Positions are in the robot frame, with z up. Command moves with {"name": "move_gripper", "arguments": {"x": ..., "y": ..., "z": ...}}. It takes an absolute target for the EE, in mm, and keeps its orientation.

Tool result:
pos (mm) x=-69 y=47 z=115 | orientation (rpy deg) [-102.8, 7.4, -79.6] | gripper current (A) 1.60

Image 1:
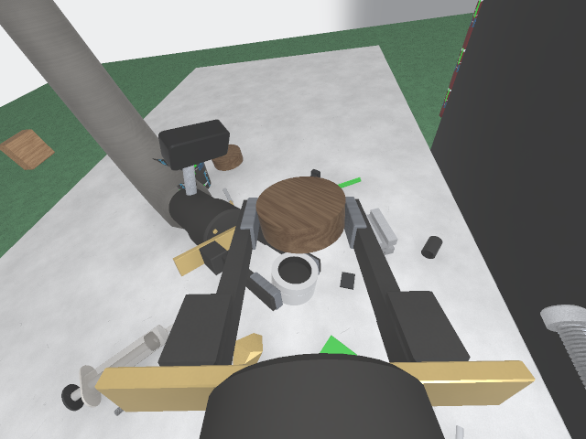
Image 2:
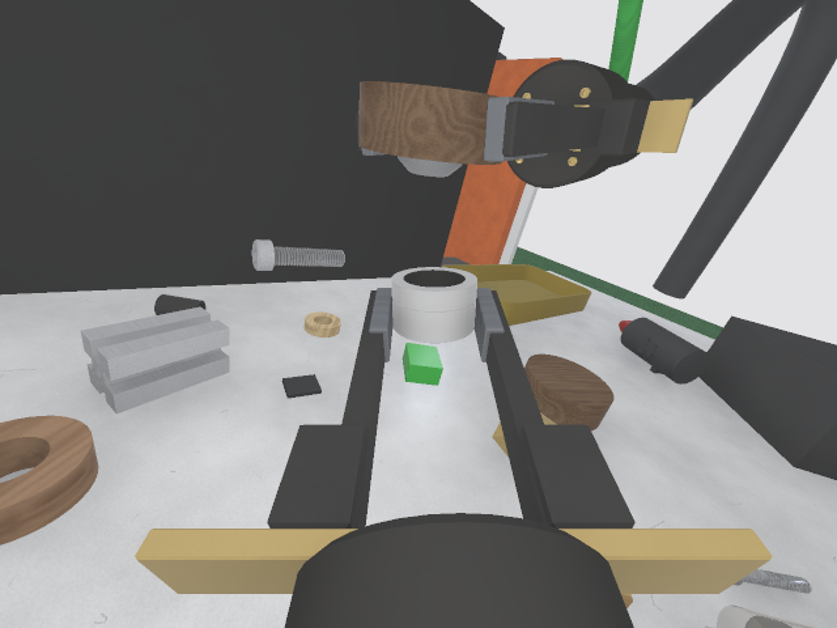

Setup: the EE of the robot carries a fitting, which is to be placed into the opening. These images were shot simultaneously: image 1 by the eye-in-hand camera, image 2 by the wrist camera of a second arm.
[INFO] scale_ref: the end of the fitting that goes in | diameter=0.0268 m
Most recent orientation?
[-102.8, 7.4, -79.6]
